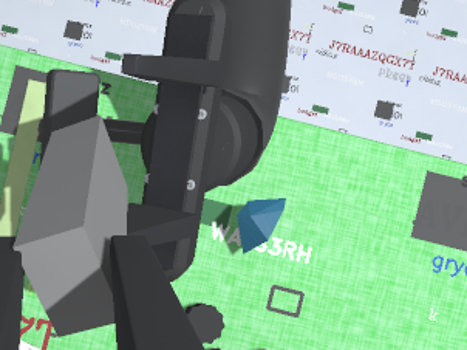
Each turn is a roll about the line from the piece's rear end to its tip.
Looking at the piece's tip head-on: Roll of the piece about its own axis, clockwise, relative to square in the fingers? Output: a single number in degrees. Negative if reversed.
21
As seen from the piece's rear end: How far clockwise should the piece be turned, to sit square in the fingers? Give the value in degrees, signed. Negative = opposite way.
21
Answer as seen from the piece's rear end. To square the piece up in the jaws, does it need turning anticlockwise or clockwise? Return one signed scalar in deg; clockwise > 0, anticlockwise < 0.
21
